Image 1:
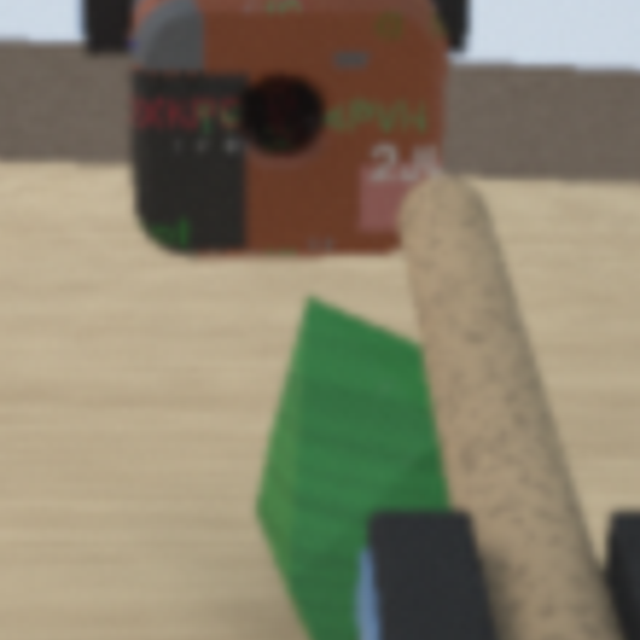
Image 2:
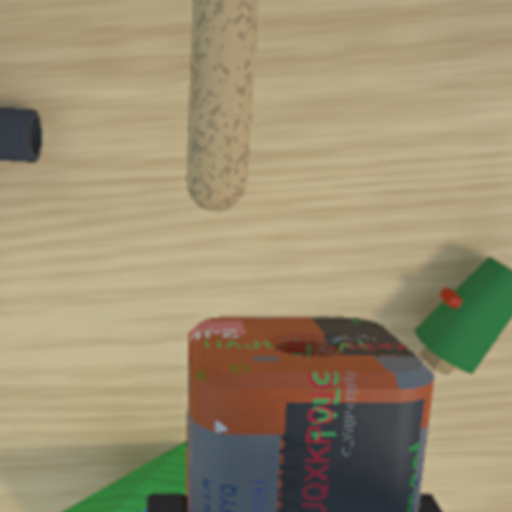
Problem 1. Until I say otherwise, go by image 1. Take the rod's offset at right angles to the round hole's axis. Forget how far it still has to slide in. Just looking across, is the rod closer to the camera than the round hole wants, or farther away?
farther away
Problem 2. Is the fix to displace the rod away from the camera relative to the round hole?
No
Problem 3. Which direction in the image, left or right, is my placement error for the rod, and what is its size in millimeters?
Right, 12.8 mm
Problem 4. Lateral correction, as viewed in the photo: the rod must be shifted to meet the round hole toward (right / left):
Left
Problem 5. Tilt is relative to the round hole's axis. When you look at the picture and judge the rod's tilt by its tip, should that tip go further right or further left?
The tip should go further left.
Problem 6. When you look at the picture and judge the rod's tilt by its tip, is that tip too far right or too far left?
The tip is too far right.
